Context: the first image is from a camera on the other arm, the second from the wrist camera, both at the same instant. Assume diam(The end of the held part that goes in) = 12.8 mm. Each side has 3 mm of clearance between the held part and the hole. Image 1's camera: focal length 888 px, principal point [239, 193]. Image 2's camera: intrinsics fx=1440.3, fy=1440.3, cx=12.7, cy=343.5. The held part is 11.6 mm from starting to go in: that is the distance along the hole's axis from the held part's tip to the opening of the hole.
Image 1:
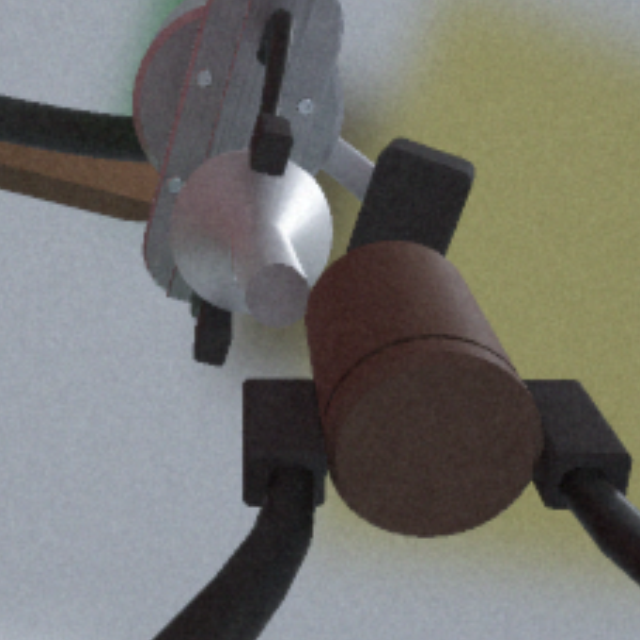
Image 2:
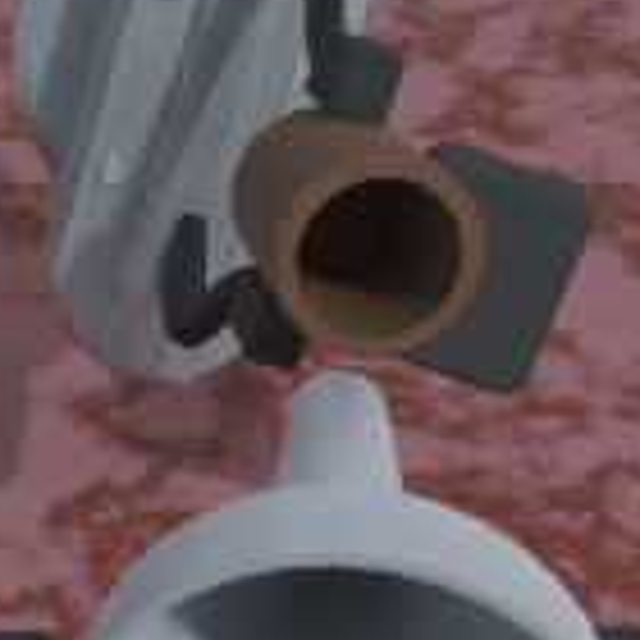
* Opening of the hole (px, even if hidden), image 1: [387, 317]
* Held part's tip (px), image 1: [278, 295]
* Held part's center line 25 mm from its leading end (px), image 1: [264, 264]
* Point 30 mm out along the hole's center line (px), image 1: [360, 238]
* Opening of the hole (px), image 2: [379, 259]
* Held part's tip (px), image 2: [337, 414]
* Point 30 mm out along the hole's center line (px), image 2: [460, 347]
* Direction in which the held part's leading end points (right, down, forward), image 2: [0.21, -0.31, 0.93]
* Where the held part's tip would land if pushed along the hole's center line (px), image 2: [315, 377]
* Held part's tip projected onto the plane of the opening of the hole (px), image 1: [281, 330]

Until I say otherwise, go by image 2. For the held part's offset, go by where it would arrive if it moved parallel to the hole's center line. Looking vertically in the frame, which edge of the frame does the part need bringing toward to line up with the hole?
The top edge

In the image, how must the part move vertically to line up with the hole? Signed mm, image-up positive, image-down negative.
+14.1 mm

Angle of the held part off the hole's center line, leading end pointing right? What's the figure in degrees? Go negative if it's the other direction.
+12.6

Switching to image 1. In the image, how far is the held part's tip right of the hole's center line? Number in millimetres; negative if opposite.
-15.3

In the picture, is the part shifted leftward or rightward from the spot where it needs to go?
It's shifted leftward.

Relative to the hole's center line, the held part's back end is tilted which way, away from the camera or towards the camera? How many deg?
11.2 degrees away

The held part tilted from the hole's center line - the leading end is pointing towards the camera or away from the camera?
Towards
